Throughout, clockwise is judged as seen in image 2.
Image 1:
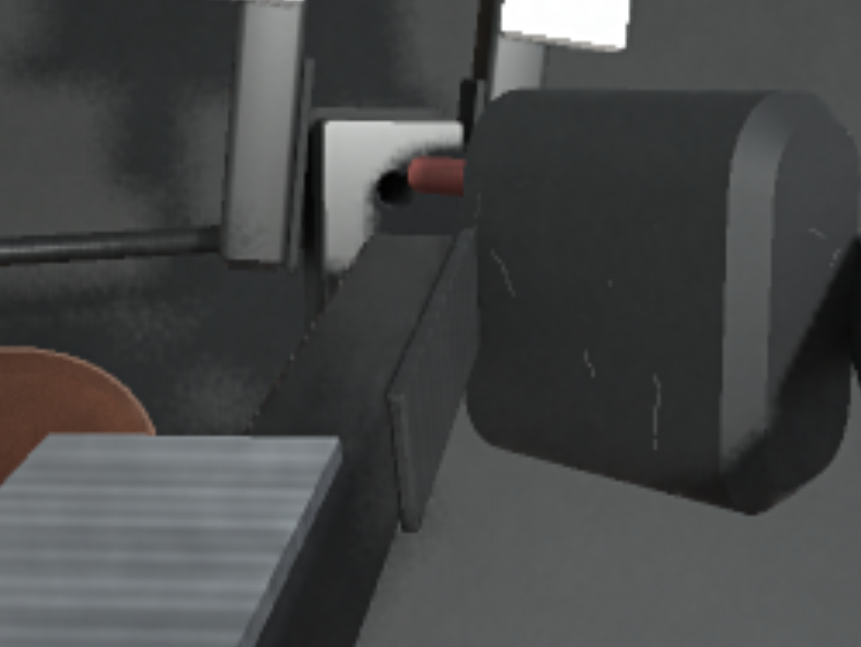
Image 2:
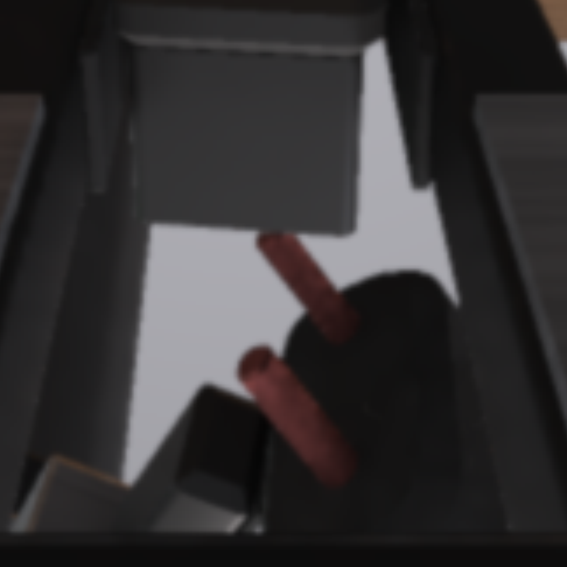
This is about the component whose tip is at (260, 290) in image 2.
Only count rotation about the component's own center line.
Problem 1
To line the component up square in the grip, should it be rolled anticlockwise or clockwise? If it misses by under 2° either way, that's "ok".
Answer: ok
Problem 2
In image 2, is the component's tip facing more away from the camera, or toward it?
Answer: Toward
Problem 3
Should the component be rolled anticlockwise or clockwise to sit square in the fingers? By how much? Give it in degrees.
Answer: 1.1° clockwise
